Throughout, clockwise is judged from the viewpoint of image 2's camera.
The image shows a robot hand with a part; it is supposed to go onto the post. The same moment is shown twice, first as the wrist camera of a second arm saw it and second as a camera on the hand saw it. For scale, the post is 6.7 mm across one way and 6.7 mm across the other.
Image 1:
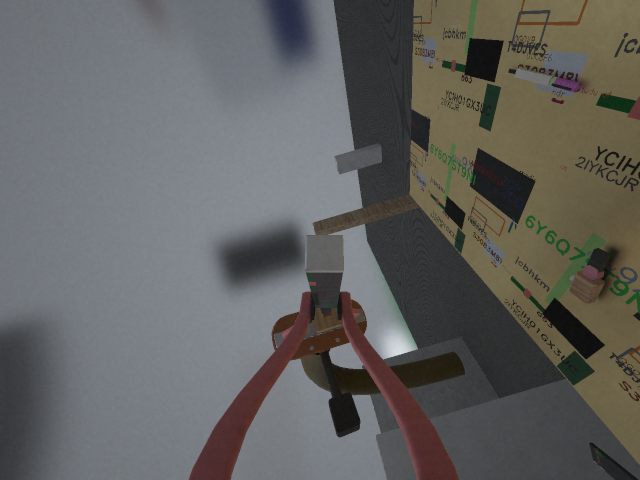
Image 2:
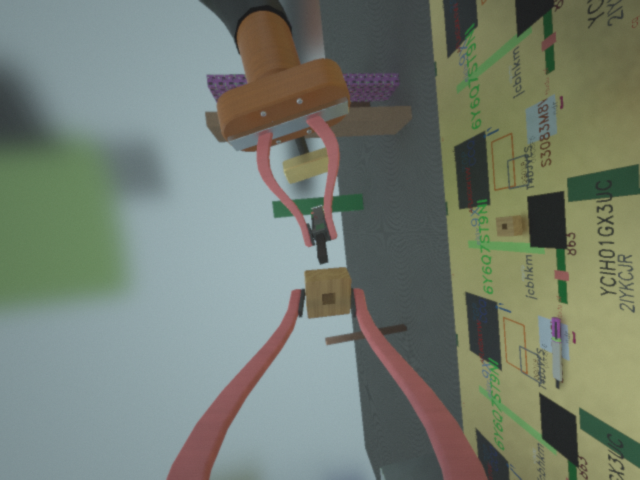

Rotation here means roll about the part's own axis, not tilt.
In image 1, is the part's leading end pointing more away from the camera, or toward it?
toward
